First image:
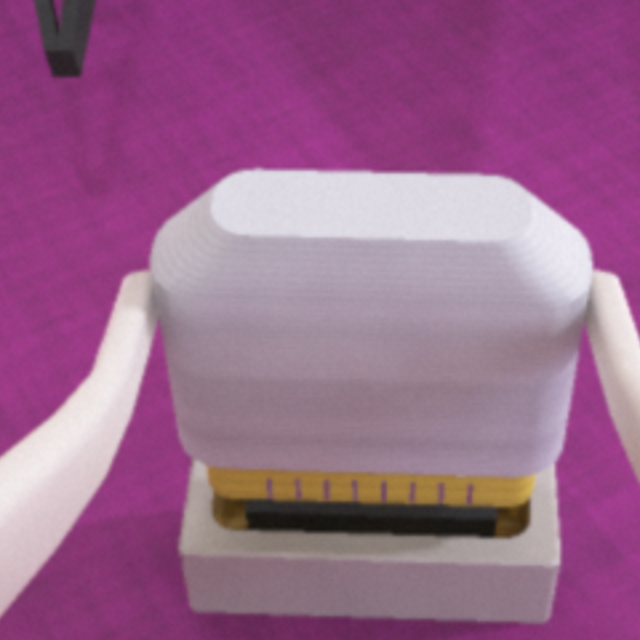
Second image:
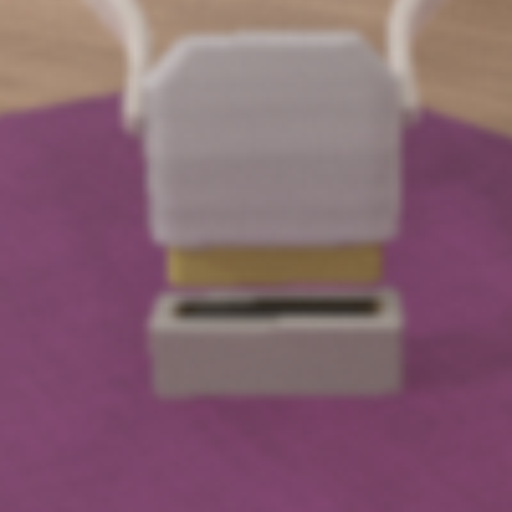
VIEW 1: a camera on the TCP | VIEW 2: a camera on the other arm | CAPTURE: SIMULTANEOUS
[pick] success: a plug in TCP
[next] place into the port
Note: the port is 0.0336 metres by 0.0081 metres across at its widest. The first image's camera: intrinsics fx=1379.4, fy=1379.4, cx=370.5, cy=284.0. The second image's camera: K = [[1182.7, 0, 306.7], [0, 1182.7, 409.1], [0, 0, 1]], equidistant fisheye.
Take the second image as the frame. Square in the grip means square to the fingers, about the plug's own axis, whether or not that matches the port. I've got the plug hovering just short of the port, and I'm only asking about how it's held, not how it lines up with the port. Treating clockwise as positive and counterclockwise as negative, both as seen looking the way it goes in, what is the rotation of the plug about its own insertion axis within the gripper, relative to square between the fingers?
2.1°
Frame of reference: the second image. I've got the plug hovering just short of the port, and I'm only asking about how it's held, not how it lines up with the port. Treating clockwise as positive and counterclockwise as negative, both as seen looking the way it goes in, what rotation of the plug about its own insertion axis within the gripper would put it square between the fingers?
-2.1°
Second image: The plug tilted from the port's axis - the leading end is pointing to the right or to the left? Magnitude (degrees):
Right, 0.1°
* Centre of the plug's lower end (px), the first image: (370, 471)
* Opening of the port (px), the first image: (371, 501)
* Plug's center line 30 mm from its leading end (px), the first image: (370, 269)
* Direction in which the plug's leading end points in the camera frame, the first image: [0.00, 0.68, 0.73]
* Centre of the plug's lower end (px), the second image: (276, 276)
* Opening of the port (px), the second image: (277, 308)
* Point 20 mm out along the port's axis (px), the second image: (273, 188)
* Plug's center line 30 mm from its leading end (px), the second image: (270, 89)
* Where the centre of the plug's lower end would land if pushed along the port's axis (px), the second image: (277, 308)
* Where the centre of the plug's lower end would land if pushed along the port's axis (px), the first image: (371, 501)
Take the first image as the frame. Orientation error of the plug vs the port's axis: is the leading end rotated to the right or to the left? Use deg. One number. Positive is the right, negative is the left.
-0.1
